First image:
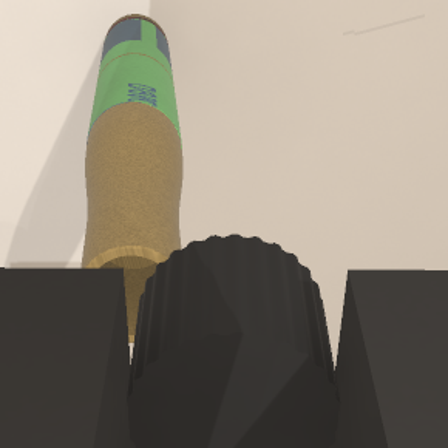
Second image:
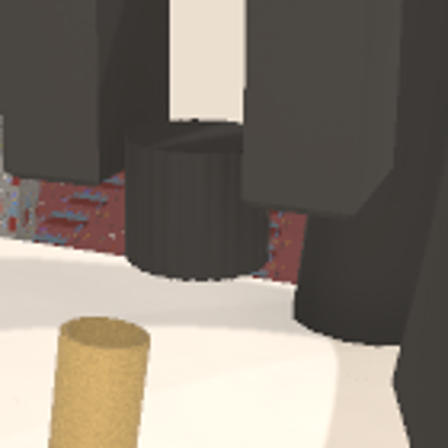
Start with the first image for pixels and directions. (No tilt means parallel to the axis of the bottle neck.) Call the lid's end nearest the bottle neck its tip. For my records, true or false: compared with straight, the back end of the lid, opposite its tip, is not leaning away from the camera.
False
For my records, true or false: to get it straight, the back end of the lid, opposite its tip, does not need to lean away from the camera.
True
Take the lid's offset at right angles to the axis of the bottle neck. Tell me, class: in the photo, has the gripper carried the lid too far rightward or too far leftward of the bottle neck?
It has carried it too far rightward.
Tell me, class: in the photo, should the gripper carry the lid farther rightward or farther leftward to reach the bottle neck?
It should carry it farther leftward.
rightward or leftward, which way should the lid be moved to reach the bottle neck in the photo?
leftward
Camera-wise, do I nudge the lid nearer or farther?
farther
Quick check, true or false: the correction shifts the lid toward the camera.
False
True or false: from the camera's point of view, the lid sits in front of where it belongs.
True
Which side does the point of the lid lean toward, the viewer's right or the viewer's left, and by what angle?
The viewer's right, 5°
